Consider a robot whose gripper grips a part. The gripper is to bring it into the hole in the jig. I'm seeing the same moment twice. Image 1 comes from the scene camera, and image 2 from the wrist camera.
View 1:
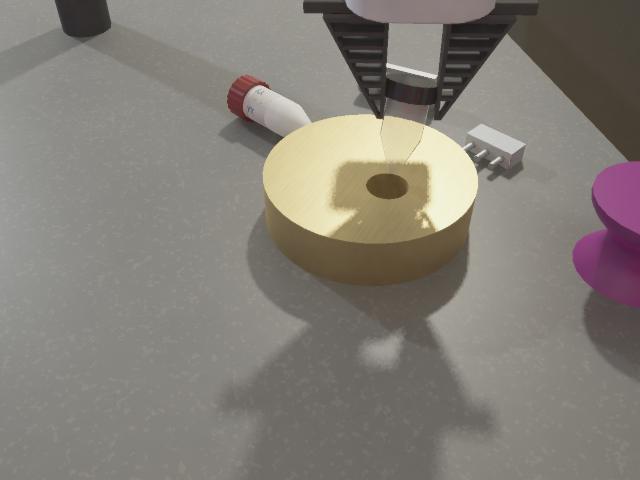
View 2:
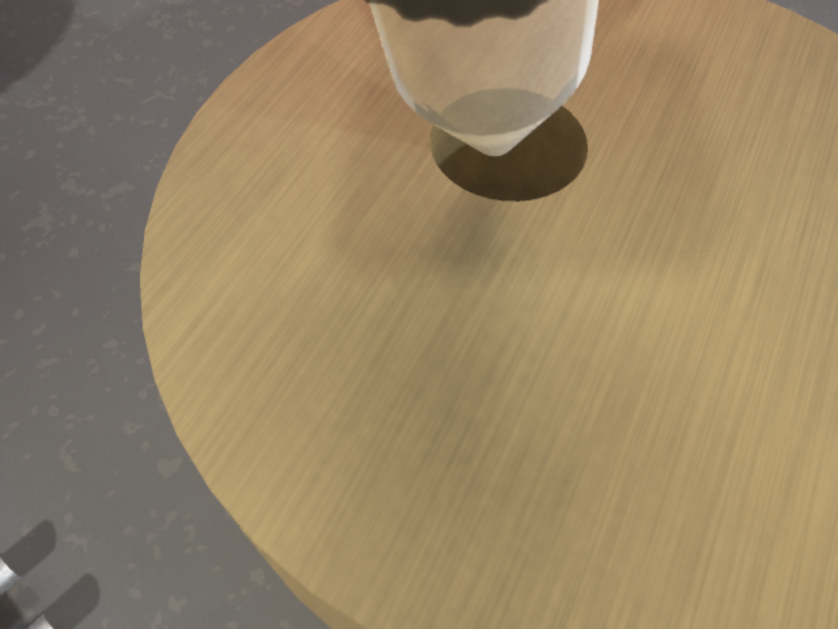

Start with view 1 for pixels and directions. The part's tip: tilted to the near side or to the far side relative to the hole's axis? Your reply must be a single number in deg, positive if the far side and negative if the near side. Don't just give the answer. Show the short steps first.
If it were straight, the part would be seen about 54° from end-on
It's seen about 71° from end-on
Its top leans 71 - 54 = 17° to the far side, so its tip points to the near side
Answer: -17

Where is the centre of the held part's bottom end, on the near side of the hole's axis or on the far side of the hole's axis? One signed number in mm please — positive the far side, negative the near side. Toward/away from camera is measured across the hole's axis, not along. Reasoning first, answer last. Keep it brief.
View 1: tip at (392, 171), hole at (387, 185)
View 2: tip at (495, 137), hole at (508, 141)
Let g be the gap along the axis, d the offset away from view 1's camera, and s the offset to the right in view 1
s ≈ 2.4 mm
In view 1 it looks 8.6 mm out along the axis: 0.79 g + 0.61 d = 8.6
In view 2 it looks 0.3 mm out along the axis: 0.72 g - 0.69 d - 0.05 s = 0.3
Solving: g = 6.3 mm, d = 6.0 mm
Answer: +6.0

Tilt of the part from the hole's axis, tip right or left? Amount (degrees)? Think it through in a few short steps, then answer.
Tip at (392, 171)
50 mm back along its center line: (411, 86)
If it were straight, that would be at (400, 95)
The difference has a component of 10.4 px right
At about 1.86 px/mm, that's 10.4 / 1.86 = 5.6 mm
Its top leans asin(5.6 / 50) = 6° that way, so its tip points left
Answer: 6 deg left

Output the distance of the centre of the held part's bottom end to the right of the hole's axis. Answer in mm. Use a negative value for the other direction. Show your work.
Tip at (392, 171), hole at (387, 185)
Gap along the axis ≈ 6.2 mm
Pushed straight in, it lands at (392, 180)
Its miss has a component of 4.2 px right
Scale that way ≈ 1.7 px/mm
Offset = 4.2 / 1.7 = 2.5 mm
Answer: +2.5

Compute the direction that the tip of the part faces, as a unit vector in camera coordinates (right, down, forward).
[-0.14, 0.88, 0.46]

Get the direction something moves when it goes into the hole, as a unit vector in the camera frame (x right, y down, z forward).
[0.01, 0.73, 0.69]

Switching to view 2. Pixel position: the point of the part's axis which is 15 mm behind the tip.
(490, 77)

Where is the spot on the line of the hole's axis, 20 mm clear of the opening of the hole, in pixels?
(524, 31)

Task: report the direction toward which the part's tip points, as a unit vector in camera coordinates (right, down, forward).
[0.14, 0.27, 0.95]

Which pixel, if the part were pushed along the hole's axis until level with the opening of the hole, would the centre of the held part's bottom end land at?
(491, 168)

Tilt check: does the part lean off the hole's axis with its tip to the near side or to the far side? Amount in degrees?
17 deg to the far side
